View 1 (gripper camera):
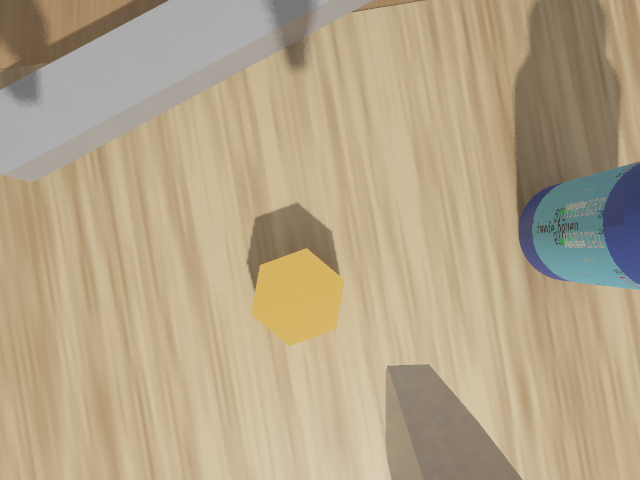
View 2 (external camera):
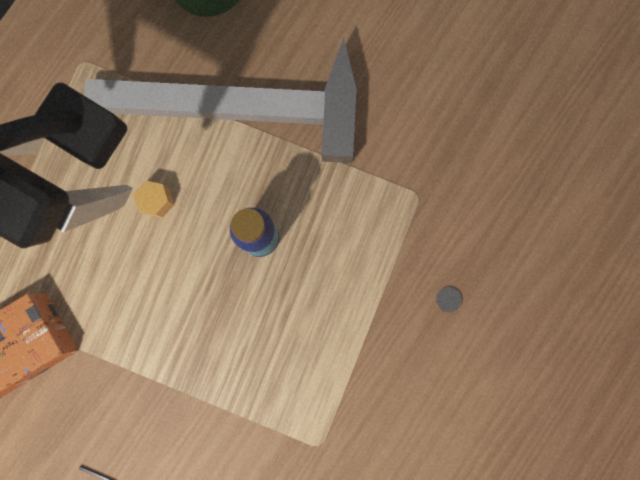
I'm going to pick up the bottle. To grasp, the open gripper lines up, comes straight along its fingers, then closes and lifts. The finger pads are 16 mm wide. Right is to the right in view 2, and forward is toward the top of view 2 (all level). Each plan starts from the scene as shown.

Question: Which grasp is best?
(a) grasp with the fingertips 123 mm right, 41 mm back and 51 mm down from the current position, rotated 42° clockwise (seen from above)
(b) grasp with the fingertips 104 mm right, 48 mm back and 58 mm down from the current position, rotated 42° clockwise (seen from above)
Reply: (a)

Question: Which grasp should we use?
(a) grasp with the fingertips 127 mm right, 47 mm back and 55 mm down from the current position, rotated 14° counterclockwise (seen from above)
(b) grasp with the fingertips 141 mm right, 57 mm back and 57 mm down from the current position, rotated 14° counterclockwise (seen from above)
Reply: (a)

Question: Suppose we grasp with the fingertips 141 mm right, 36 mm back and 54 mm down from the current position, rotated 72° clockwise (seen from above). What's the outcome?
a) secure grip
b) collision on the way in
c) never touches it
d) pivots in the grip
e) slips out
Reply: a

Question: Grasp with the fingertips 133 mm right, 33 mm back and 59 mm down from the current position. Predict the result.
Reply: It's held firmly, and lifts cleanly.

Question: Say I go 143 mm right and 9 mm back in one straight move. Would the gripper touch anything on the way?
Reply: No.

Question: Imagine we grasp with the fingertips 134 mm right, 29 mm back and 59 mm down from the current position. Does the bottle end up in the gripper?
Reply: Yes.

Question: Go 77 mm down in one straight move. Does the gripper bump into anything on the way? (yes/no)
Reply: no

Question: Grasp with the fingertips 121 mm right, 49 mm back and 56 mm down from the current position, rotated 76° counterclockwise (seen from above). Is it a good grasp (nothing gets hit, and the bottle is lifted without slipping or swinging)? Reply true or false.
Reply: true

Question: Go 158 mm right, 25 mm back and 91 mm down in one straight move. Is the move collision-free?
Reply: No.
